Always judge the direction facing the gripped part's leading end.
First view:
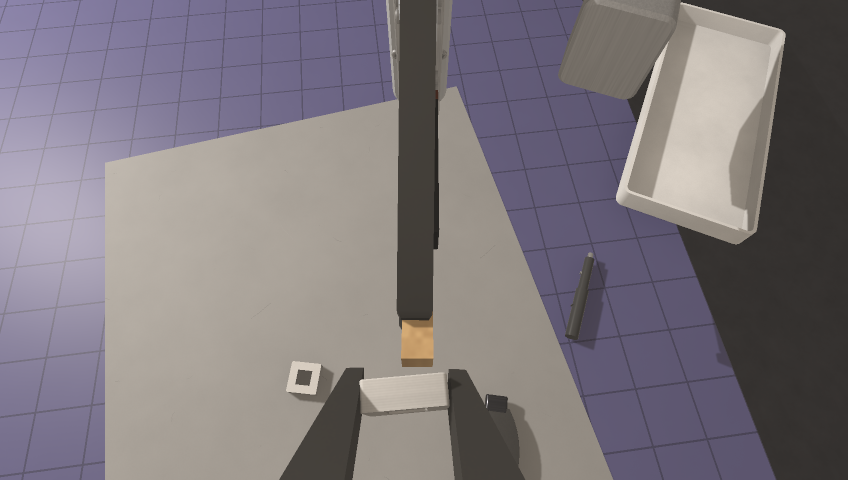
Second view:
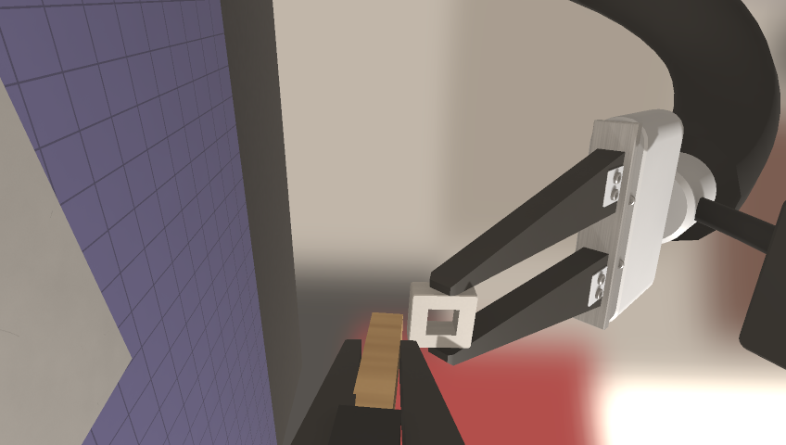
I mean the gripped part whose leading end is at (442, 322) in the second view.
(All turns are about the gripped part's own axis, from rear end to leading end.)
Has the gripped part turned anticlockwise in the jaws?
no
